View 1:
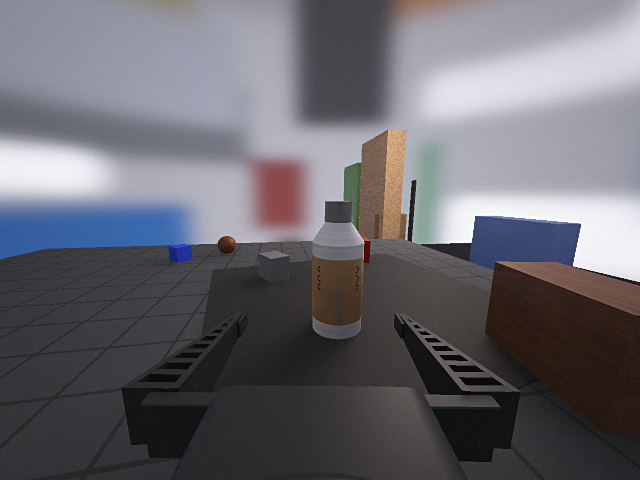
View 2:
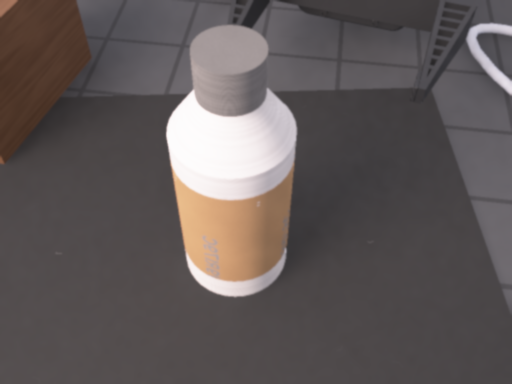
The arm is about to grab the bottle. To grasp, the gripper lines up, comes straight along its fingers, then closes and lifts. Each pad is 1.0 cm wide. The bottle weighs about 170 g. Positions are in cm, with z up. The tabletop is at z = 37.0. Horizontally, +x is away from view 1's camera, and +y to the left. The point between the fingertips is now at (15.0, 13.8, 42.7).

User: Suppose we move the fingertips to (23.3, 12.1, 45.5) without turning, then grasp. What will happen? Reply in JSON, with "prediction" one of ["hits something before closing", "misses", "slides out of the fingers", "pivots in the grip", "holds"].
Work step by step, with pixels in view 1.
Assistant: Open fingertips: (287, 251) and (387, 252)
Their height above the table: 8.5 cm
Way in: clear.
The fingers overlap it by 1.9 cm from their tips.
Width at the pads: 5.0 cm
Once gripped, the pads press on it about 15° from head-on.
Weight: about 170 g
Center of mass: (337, 275)
The pads can hold that.
Answer: {"prediction": "holds"}

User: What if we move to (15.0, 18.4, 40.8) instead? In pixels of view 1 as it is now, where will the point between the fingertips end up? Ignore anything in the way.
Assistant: (254, 343)

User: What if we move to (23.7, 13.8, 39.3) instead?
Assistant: (320, 306)

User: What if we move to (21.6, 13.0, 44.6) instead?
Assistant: (329, 265)

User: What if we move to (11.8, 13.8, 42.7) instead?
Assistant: (320, 349)

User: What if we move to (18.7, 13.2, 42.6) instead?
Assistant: (327, 297)

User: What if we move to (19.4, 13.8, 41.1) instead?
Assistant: (320, 309)

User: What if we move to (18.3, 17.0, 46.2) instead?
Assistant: (280, 257)

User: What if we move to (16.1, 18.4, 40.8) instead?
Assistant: (258, 335)
